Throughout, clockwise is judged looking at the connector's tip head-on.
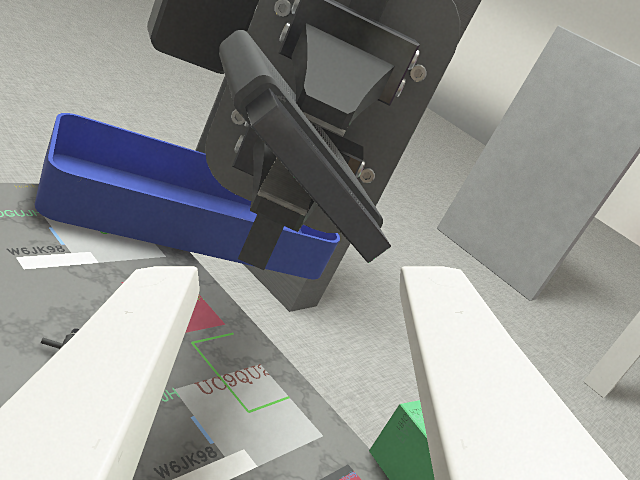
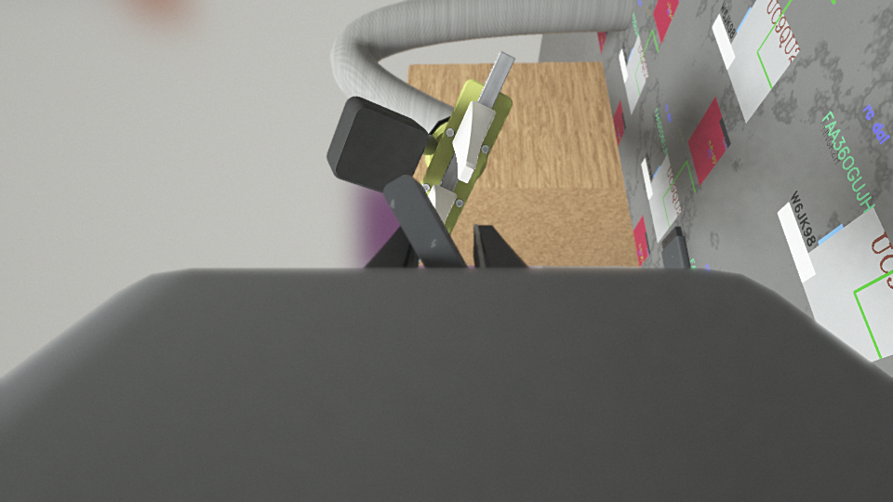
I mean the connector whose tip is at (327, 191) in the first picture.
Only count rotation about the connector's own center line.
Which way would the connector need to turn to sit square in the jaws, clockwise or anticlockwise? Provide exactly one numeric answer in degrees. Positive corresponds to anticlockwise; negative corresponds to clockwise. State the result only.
29
